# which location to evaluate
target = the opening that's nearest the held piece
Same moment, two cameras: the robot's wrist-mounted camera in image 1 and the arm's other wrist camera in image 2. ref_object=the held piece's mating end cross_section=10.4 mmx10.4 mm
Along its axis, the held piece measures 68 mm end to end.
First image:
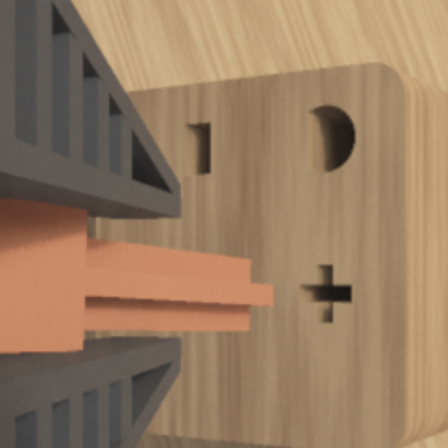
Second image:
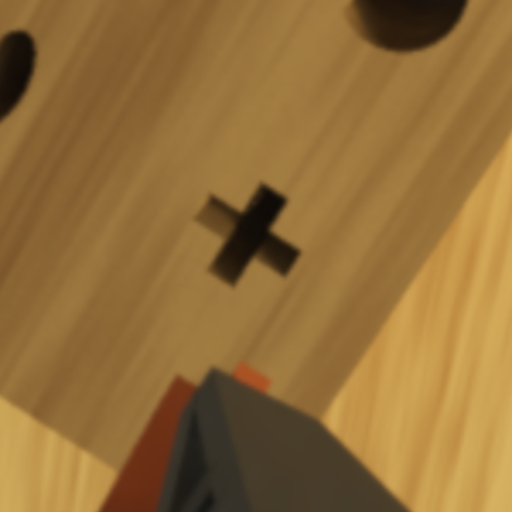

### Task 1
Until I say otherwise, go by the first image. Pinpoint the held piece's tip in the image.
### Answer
(243, 295)

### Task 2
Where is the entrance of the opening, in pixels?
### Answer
(325, 293)

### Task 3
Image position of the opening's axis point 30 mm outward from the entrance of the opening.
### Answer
(242, 296)

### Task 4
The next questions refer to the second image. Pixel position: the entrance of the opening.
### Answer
(247, 235)

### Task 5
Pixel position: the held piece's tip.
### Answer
(224, 419)

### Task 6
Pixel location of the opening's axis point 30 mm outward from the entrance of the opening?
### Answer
(178, 328)

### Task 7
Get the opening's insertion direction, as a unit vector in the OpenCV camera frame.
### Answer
[0.22, -0.33, 0.92]

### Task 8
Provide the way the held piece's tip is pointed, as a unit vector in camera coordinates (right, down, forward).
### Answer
[0.17, -0.31, 0.94]

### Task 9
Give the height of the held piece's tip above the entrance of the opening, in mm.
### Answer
42.1 mm

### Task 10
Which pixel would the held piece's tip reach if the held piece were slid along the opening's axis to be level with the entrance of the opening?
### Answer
(312, 272)

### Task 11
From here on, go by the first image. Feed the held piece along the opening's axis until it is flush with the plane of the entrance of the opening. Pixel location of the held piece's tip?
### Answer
(361, 292)

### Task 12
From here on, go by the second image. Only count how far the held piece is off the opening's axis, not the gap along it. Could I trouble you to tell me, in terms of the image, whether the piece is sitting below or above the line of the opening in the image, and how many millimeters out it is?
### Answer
Below, 3.4 mm

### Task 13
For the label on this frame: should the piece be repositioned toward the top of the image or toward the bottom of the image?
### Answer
Top

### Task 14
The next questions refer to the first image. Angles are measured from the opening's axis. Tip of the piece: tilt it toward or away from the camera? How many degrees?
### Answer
Toward, 2°
